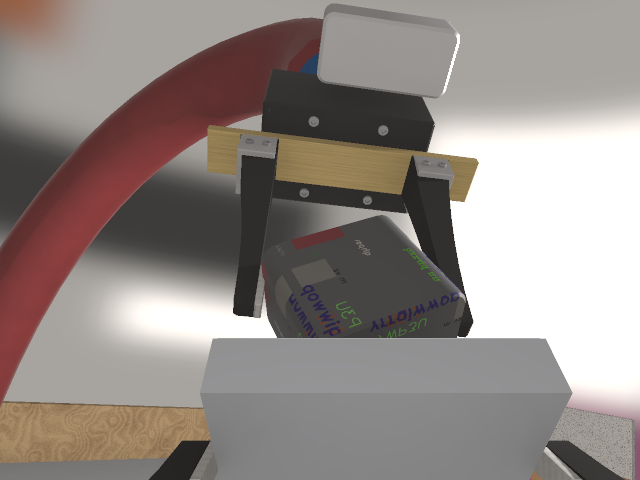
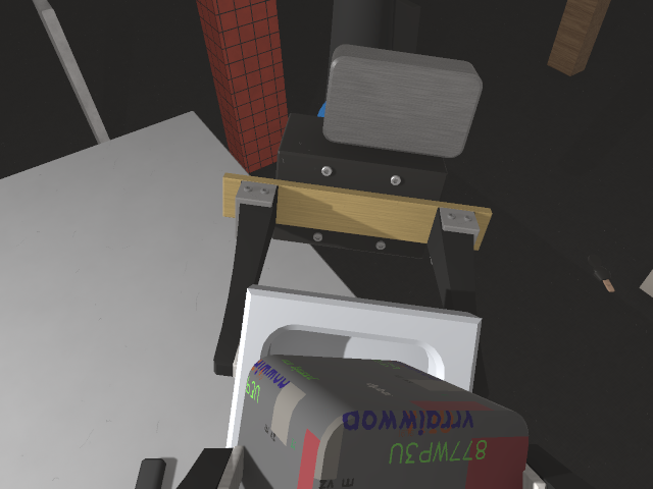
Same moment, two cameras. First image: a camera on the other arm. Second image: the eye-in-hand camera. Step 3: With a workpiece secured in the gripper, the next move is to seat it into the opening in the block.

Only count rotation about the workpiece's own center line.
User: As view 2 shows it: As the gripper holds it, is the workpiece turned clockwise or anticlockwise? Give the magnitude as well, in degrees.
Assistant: Clockwise, 9°

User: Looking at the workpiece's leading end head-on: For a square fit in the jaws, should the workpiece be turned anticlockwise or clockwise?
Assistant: Clockwise

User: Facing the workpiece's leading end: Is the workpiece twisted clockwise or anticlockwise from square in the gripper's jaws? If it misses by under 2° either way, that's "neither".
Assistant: Anticlockwise

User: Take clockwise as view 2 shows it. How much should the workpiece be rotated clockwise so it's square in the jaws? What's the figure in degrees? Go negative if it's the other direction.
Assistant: -9
